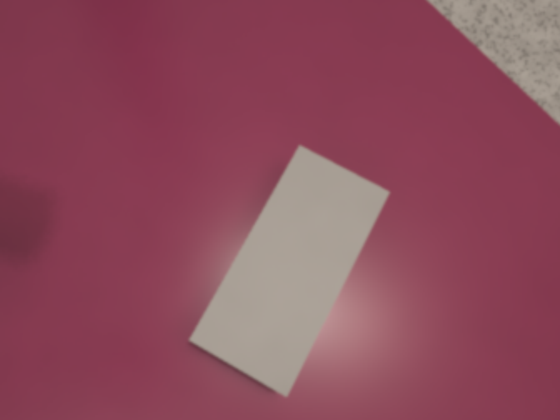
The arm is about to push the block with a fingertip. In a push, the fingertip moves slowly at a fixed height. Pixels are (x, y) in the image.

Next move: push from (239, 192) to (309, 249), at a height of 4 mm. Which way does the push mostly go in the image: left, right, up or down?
right

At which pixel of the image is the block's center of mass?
(289, 267)

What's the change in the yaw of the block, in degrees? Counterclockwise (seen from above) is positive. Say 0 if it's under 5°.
-27
